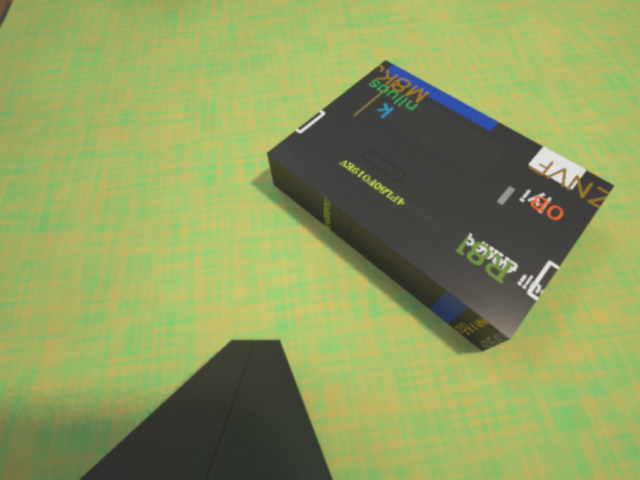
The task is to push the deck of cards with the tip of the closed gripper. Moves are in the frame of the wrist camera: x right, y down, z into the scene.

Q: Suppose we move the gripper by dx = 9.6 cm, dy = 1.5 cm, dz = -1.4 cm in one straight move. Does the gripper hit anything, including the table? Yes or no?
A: No
